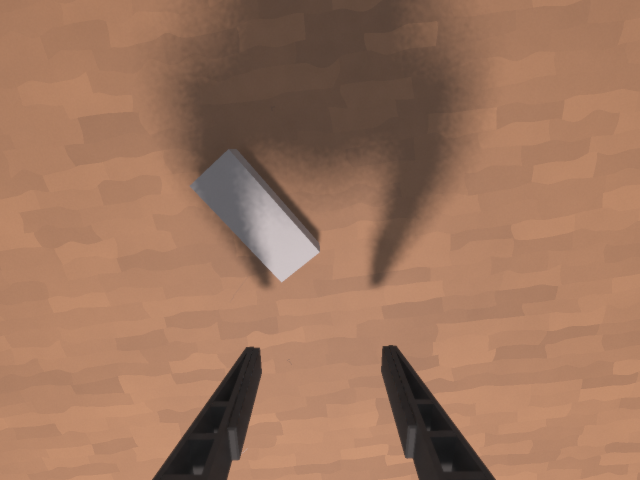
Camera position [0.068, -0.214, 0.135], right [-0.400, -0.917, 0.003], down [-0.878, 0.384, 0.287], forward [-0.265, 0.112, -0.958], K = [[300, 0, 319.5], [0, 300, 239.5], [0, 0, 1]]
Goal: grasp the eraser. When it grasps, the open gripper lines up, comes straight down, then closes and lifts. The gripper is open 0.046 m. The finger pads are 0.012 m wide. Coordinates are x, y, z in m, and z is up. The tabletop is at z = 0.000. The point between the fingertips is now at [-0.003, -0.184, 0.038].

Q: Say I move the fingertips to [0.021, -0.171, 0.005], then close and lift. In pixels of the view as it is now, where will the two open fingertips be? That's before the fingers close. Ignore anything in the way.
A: [227, 282] and [324, 281]

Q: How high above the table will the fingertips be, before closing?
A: 0.005 m

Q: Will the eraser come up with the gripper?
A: No

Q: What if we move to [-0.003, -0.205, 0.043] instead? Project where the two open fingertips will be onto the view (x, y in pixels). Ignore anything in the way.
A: [312, 348] and [440, 347]

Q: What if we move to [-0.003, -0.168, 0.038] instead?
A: [224, 373] and [343, 371]

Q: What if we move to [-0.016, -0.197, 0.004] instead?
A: [309, 324] and [401, 323]

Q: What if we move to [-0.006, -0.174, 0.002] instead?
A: [260, 323] and [351, 322]

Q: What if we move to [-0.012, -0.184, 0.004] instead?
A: [281, 327] and [374, 326]
